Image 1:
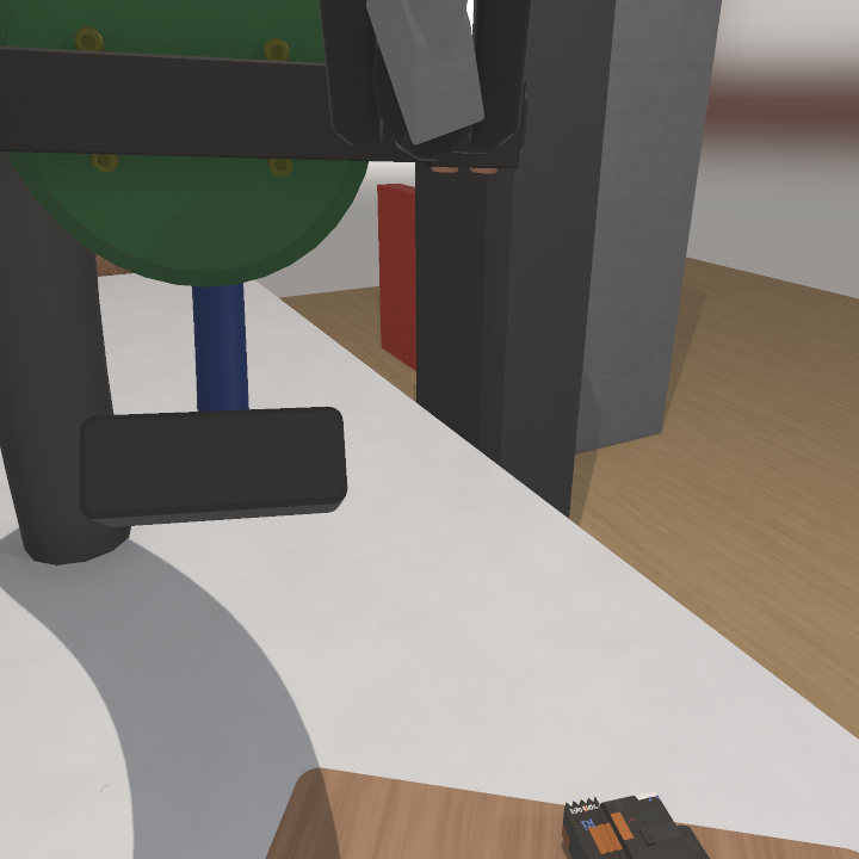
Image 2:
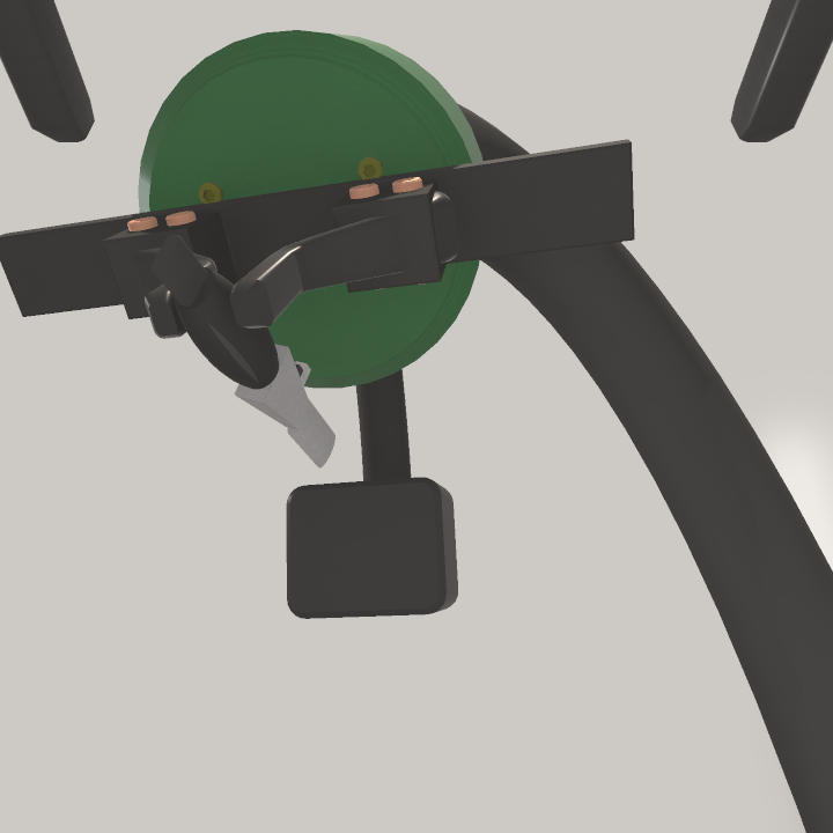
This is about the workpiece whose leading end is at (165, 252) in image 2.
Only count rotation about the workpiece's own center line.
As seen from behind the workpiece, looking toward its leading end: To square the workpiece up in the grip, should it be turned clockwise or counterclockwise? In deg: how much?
19.4° clockwise
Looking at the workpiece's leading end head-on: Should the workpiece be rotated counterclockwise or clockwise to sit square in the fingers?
counterclockwise
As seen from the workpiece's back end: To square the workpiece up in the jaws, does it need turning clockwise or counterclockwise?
clockwise
